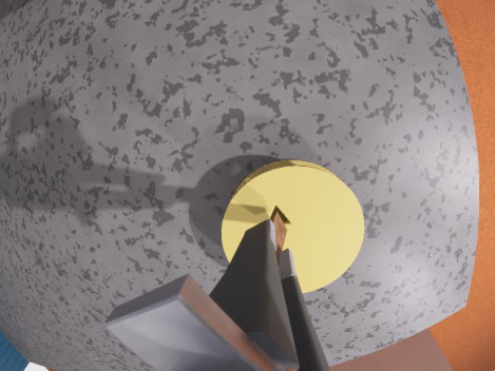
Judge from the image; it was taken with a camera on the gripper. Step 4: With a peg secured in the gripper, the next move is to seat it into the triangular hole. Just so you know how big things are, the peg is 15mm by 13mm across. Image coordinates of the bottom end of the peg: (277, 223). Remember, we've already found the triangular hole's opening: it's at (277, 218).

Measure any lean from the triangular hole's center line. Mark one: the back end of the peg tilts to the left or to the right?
left

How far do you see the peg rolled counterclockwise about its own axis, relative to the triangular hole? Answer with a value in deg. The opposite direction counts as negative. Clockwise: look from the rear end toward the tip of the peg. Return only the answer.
-8.8

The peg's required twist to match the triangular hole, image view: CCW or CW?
CCW
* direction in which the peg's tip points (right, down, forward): [0.17, -0.30, 0.94]
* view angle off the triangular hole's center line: 23.7°
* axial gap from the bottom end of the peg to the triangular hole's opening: 7 mm
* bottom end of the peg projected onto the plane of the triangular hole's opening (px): (276, 219)
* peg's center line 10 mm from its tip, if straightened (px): (277, 229)
